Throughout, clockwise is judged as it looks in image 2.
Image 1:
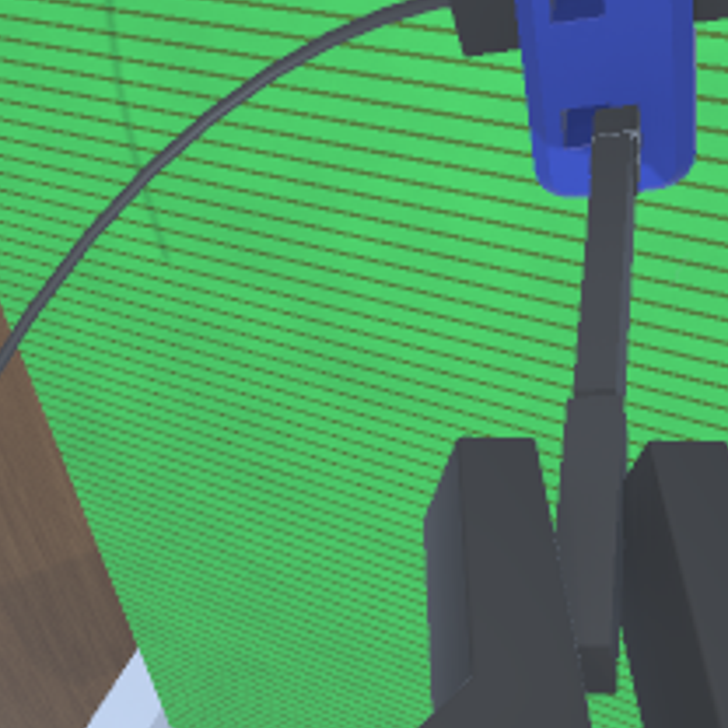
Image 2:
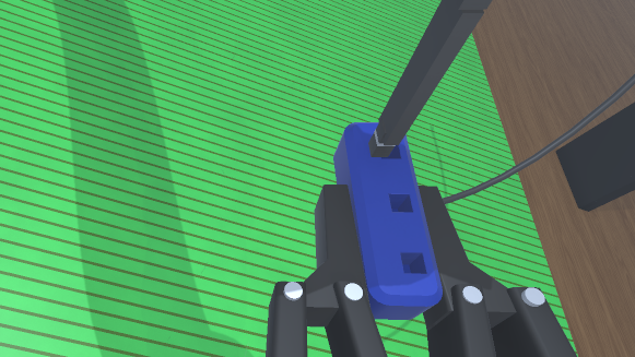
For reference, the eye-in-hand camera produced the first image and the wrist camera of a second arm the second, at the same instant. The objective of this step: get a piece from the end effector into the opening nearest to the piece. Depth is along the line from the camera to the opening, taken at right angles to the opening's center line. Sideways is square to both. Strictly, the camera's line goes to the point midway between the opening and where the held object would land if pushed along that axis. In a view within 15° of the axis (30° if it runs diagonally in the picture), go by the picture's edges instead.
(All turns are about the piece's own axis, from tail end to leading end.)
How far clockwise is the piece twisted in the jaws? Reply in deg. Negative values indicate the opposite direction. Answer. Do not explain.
-21
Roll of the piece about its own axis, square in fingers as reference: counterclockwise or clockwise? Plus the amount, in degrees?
Counterclockwise, 21 degrees
